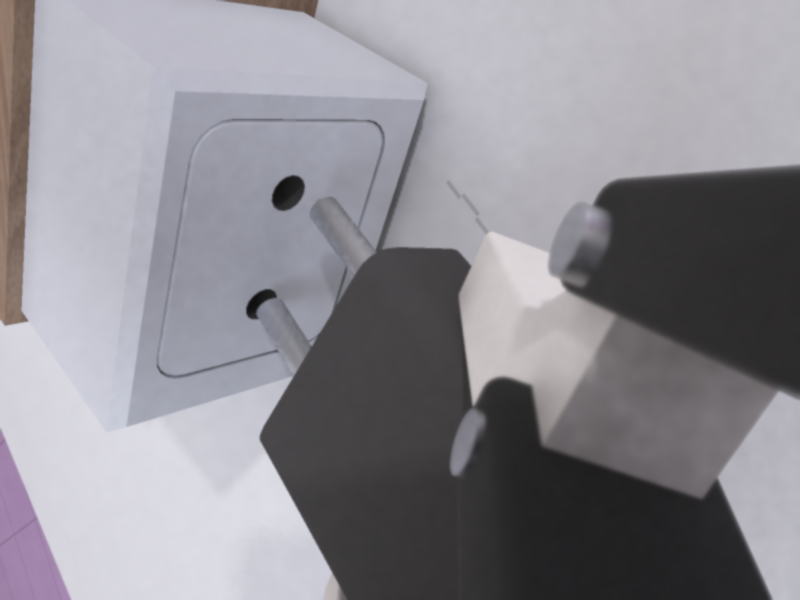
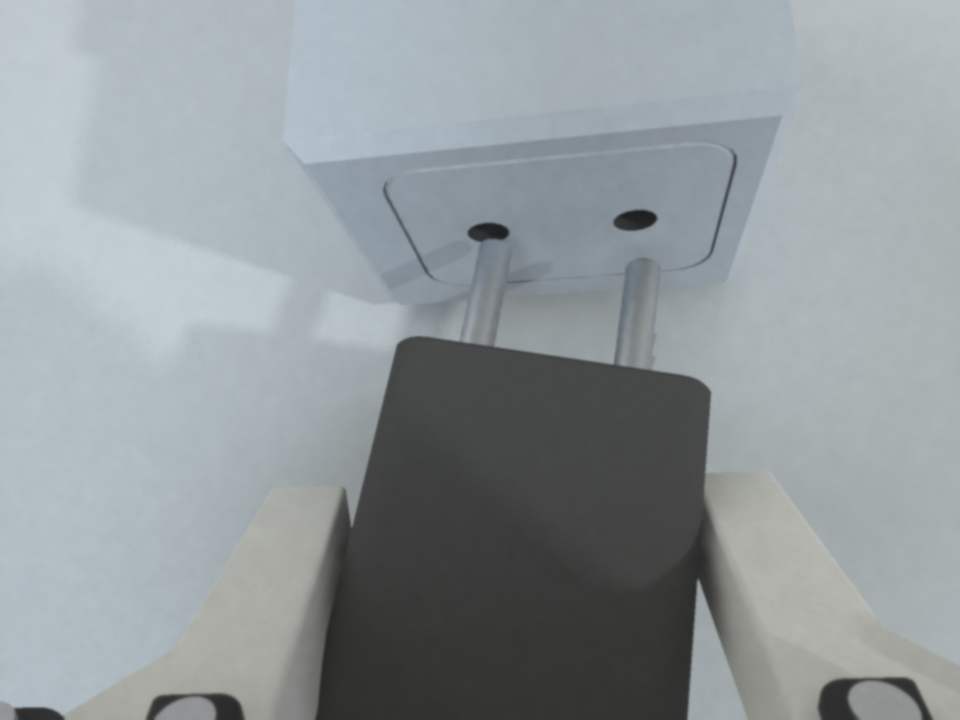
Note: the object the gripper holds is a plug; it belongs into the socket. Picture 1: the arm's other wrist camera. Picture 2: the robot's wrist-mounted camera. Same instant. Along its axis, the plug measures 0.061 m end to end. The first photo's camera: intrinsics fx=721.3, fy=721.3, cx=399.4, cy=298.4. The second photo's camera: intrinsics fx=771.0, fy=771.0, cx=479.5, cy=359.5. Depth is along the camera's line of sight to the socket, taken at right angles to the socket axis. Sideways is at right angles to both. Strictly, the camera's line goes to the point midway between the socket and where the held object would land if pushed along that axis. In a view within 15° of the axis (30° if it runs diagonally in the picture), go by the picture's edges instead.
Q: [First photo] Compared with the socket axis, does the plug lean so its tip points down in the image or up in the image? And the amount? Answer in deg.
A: 11° up
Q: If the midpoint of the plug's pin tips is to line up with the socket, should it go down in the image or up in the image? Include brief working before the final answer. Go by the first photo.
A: Tip at (294, 259), socket at (274, 251)
Gap along the axis ≈ 3.8 mm
Pushed straight in, it lands at (278, 245)
Its miss has a component of 7.3 px up in the image
Scale that way ≈ 6.85 px/mm
Offset = 7.3 / 6.85 = 1.1 mm
So: Down
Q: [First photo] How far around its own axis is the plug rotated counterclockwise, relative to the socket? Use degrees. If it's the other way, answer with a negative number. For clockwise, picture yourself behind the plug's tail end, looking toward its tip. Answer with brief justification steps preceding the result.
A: Across its tip, its midline runs from (263, 316) to (328, 194)
Matched to the socket, that would run from (270, 315) to (321, 194)
So it's rolled about 6° clockwise
So: -6
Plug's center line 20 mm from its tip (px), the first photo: (364, 361)
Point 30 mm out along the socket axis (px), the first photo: (410, 373)
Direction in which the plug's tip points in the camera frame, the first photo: [-0.53, -0.69, 0.49]
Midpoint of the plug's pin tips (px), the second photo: (569, 254)
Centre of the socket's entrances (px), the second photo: (560, 226)
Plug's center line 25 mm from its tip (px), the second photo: (540, 438)
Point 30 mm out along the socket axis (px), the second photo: (571, 454)
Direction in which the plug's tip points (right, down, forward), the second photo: [0.18, -0.91, 0.38]
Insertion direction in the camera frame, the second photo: [-0.01, -0.95, 0.32]
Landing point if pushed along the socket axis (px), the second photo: (568, 228)
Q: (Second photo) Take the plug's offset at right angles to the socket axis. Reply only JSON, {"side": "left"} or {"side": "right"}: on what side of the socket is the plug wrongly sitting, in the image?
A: {"side": "right"}
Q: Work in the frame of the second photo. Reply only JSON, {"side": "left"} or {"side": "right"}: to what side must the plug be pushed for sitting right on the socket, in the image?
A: {"side": "left"}
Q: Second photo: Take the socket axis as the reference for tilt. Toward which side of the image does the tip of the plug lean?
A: Right
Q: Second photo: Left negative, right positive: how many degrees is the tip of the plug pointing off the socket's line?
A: 10°
